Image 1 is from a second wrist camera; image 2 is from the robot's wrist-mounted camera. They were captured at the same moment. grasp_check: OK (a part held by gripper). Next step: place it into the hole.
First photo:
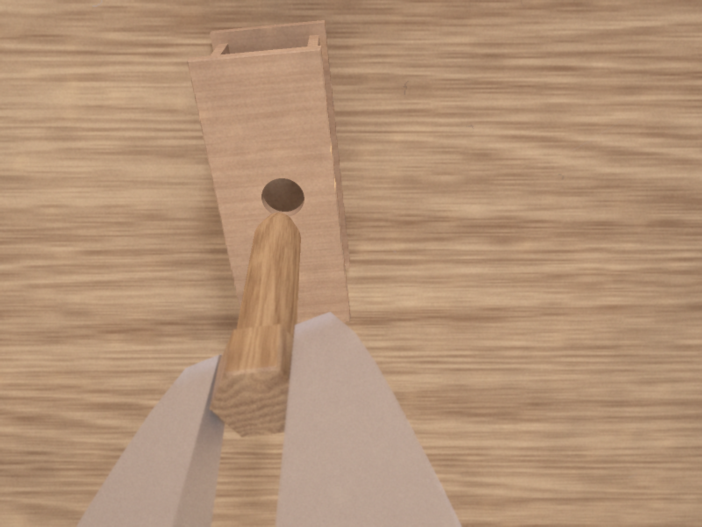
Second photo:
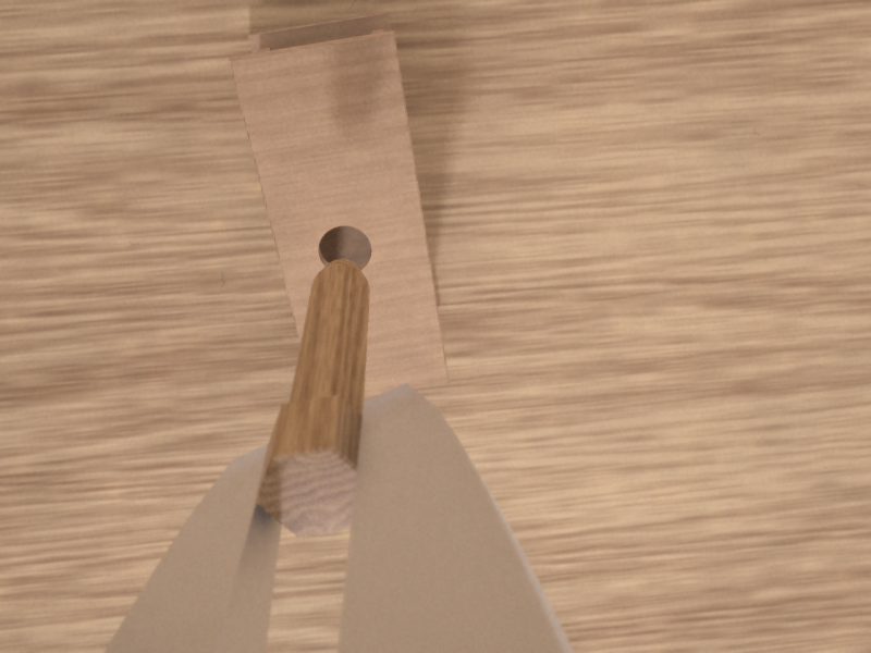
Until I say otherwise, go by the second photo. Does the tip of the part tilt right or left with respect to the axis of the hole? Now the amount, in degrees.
2.0 degrees right
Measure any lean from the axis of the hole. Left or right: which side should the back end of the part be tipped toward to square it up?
Right
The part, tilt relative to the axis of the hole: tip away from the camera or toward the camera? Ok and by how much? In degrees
1.9 degrees toward
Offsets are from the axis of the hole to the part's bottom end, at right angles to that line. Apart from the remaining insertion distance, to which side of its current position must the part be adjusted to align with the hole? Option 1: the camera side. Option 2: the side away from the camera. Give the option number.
2
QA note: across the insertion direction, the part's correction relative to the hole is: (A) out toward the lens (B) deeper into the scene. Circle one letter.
B
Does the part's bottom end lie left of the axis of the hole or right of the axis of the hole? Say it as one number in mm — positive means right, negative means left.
0
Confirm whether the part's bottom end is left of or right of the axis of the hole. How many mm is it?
0 mm
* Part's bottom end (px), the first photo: (278, 226)
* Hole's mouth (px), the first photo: (282, 198)
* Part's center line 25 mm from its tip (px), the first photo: (273, 272)
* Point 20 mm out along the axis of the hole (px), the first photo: (276, 230)
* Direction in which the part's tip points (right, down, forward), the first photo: [-0.05, -0.49, 0.87]
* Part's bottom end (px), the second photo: (342, 275)
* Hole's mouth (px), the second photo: (345, 250)
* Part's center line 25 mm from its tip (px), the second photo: (335, 332)
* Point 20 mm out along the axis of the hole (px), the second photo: (343, 285)
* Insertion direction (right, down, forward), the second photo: [-0.08, -0.46, 0.88]
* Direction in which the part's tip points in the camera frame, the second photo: [-0.05, -0.49, 0.87]
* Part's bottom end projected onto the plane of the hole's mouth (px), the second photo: (343, 247)
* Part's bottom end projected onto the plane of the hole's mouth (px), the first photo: (283, 200)
